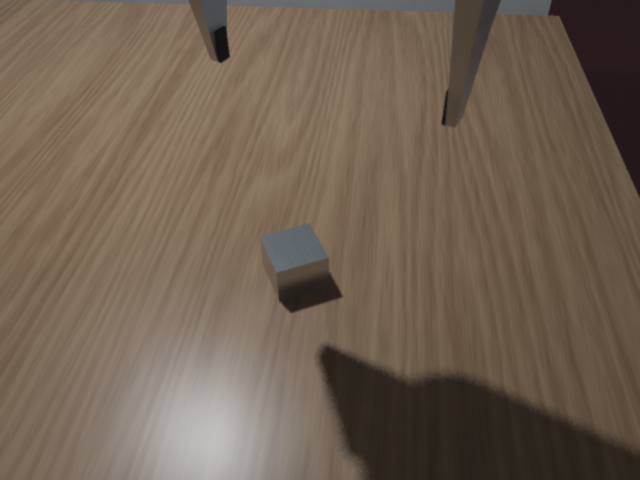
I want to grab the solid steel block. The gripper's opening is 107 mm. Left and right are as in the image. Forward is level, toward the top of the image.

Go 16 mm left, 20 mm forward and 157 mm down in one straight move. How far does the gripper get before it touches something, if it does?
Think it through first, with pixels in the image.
Path of the gripper's tip: (326, 88) to (302, 295)
Height above the table: 144 mm to -13 mm
After 147 mm, a finger hits the table at (230, 257).
Answer: About 147 mm
